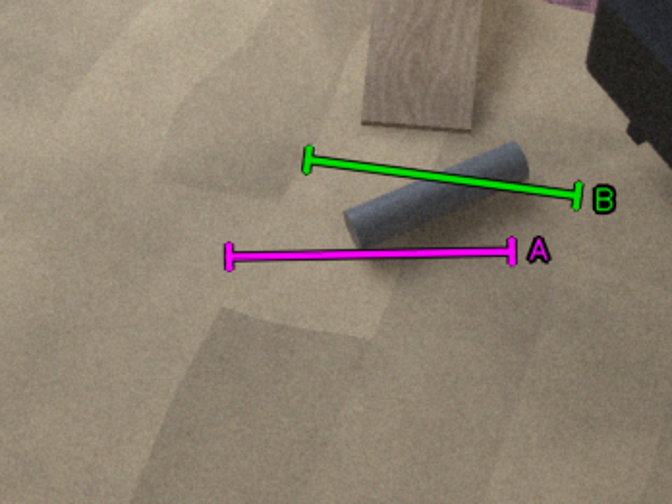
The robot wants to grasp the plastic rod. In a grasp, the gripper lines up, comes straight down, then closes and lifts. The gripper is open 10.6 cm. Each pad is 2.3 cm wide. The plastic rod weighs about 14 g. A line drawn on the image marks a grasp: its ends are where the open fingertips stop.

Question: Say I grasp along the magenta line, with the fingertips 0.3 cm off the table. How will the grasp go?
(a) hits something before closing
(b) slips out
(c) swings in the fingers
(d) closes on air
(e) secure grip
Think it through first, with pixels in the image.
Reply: Open fingertips: (229, 256) and (511, 251)
Way in: clear.
The fingers overlap it by 1.3 cm from their tips.
They meet a corner or a slope.
That's too steep for friction to hold.
Answer: b
